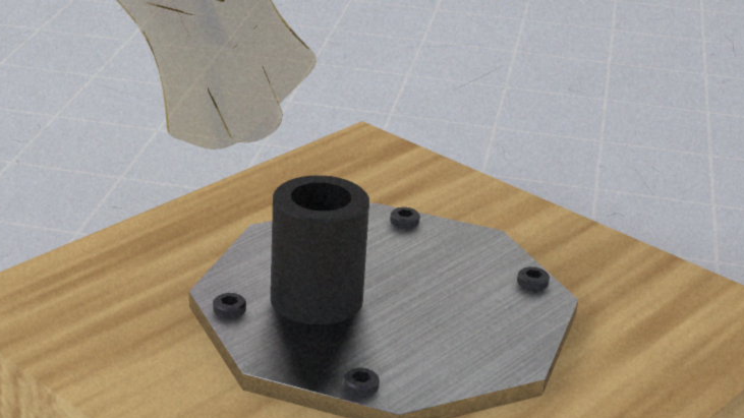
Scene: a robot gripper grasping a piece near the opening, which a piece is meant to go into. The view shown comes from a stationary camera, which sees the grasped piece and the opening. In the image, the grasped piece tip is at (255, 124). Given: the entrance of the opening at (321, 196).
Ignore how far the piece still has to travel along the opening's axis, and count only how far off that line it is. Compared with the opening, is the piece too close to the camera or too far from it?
Too close
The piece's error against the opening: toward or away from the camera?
Toward
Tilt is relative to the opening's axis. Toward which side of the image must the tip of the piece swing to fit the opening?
Left
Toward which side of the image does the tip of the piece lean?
Right
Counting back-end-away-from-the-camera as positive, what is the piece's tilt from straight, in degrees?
-14 degrees
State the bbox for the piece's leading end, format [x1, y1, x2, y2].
[229, 105, 282, 142]
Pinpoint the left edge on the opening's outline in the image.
(290, 195)
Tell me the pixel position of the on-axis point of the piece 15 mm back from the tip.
(226, 59)
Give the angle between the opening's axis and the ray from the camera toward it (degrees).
62°
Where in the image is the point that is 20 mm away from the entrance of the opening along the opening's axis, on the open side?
(325, 99)
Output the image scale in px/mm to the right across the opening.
5.3
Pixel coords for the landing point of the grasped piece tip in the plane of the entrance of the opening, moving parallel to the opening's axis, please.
(254, 205)
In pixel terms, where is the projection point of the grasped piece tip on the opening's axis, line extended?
(324, 116)
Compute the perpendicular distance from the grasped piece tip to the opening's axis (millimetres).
13.3 mm
